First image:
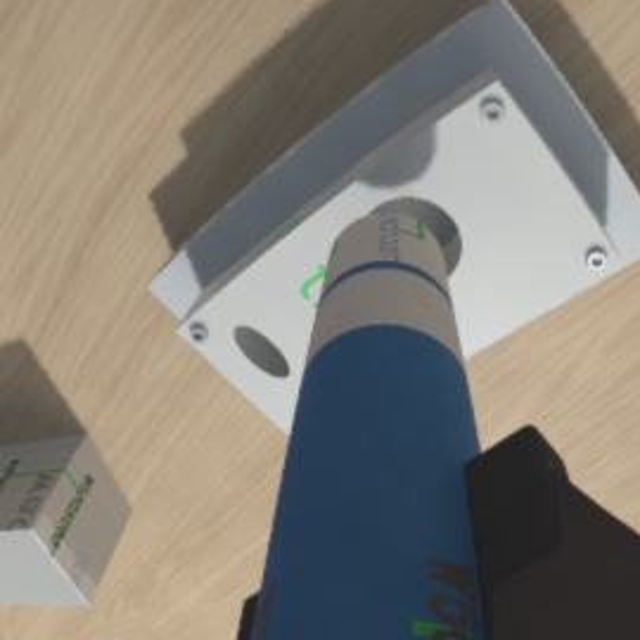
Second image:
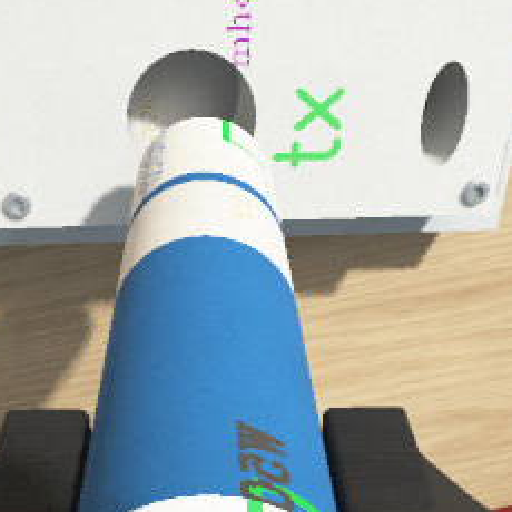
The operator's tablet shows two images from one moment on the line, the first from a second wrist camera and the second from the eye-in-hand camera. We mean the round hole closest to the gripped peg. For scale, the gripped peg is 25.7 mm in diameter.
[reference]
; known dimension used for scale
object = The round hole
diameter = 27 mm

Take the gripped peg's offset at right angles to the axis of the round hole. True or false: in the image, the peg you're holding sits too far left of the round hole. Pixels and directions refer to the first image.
True
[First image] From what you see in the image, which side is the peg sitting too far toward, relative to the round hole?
The left
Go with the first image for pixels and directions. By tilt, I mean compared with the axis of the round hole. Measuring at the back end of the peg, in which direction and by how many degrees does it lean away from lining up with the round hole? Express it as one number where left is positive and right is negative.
-4°
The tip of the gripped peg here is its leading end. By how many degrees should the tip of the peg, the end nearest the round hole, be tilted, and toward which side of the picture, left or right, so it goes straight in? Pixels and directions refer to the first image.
4° to the right
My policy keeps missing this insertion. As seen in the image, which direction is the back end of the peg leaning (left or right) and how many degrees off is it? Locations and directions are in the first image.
Right, 4 degrees
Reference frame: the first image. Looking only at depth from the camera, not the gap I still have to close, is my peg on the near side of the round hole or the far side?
It's on the near side.
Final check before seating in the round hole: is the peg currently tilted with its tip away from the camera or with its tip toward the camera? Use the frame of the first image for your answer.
It is tilted with its tip 5° away from the camera.
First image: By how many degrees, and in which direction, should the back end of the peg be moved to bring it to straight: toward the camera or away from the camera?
5°, away from the camera
